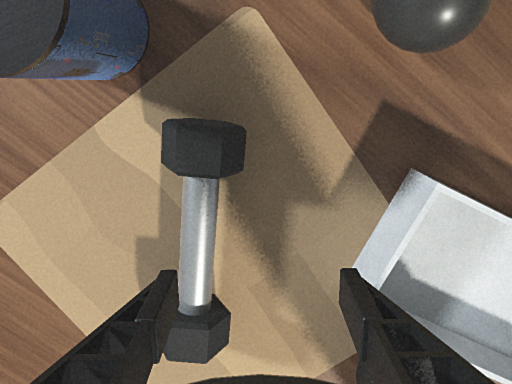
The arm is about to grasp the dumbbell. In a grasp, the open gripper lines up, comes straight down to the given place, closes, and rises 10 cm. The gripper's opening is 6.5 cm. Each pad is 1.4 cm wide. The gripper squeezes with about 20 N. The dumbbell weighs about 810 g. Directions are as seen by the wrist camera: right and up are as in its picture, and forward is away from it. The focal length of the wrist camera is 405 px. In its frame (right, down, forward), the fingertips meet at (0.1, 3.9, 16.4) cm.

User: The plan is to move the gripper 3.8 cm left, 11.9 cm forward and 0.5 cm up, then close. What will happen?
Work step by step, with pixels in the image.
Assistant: Open fingertips: (156, 240) and (249, 239)
Their height above the table: 1.9 cm
Way in: clear.
The fingers overlap it by 1.7 cm from their tips.
Width at the pads: 2.5 cm
Once gripped, the pads press on it about 5° from head-on.
Weight: about 810 g
Center of mass: (197, 241), 0.1 cm horizontally from the middle of where it's gripped
The pads can hold that.
Answer: It's held firmly, and lifts cleanly.
